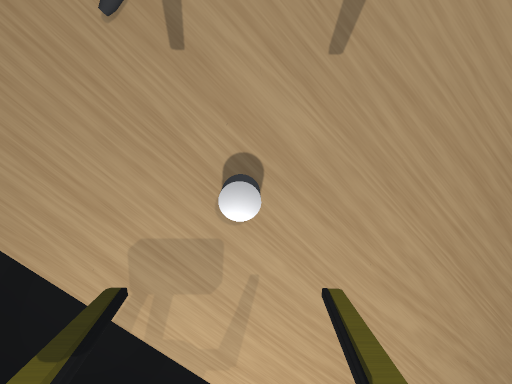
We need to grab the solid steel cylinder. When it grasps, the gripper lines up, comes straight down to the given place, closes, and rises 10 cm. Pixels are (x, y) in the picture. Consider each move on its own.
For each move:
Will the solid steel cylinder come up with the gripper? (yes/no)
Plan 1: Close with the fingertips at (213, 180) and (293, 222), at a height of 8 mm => yes
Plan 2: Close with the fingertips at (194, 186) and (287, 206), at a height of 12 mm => yes
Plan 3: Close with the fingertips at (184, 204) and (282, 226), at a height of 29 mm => no
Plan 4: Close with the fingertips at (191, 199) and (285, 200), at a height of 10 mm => yes
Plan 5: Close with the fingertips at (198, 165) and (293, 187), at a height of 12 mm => no
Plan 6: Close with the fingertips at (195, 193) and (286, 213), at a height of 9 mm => yes
